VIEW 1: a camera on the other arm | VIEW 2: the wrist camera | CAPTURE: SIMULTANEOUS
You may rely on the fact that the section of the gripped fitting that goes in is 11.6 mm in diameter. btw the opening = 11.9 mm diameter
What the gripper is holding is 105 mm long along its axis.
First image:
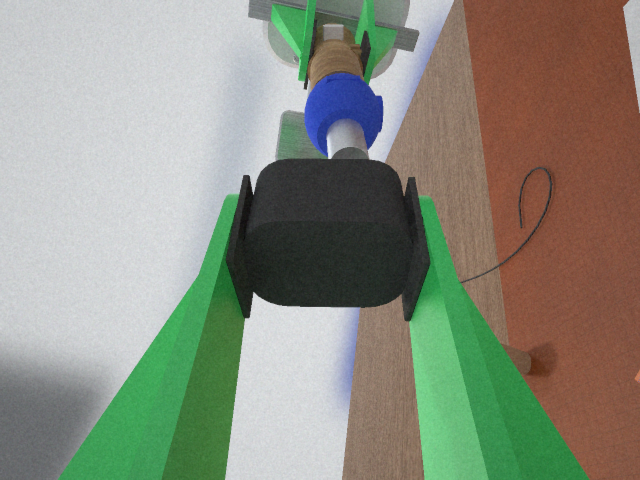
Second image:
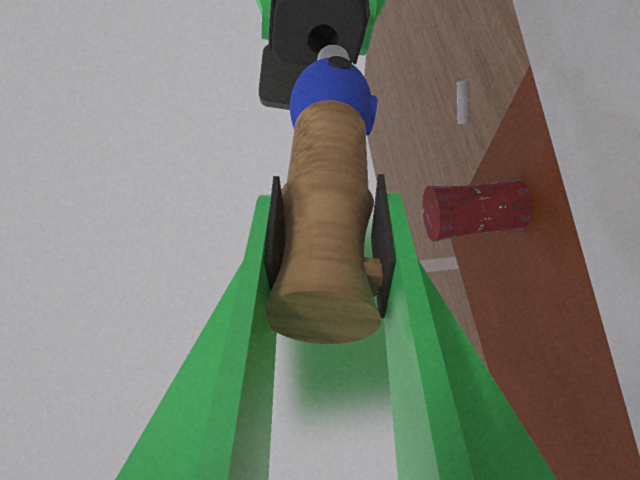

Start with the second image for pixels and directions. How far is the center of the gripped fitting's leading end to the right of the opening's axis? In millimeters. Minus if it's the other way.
3.5
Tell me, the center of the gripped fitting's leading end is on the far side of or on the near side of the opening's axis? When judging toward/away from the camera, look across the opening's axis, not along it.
Near side
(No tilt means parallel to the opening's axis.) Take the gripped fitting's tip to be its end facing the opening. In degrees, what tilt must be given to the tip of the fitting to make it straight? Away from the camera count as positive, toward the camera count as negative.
-4°
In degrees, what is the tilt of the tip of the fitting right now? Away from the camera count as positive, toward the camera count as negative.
+4°
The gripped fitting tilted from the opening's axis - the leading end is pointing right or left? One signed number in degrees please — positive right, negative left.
2
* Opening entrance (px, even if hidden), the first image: x=339, y=197
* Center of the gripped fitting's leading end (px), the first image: x=349, y=164
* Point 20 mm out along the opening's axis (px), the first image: x=338, y=152
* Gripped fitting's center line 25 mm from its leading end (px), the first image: x=343, y=124
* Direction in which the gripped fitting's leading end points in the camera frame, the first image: [0.03, 0.67, -0.74]
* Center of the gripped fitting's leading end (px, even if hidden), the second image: x=333, y=60
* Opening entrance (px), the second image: x=323, y=41
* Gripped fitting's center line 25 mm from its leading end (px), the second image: x=331, y=97
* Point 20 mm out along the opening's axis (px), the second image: x=323, y=68
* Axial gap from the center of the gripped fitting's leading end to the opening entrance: 17.5 mm
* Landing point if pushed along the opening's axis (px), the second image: x=332, y=36
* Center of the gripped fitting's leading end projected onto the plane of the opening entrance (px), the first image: x=351, y=204
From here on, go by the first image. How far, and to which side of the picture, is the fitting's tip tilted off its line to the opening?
3° to the right
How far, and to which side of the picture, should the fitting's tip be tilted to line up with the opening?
3° to the left
